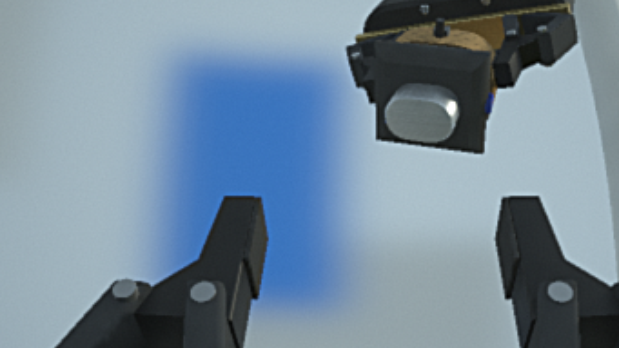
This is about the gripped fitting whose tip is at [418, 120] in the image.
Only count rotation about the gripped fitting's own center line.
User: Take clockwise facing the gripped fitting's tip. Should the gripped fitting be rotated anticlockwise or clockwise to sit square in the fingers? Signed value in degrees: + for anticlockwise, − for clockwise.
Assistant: 15

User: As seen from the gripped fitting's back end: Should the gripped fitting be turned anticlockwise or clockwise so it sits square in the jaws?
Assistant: clockwise
